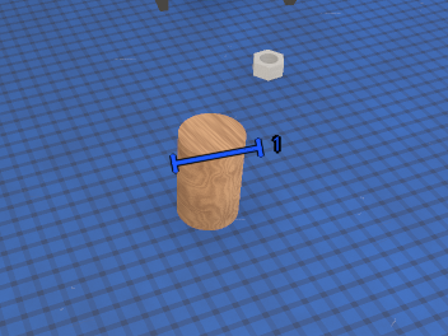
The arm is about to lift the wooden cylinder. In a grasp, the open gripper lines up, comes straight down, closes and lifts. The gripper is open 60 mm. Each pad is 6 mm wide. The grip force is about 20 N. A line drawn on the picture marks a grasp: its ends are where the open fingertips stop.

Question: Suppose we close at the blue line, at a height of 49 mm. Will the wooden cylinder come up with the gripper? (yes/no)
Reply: yes
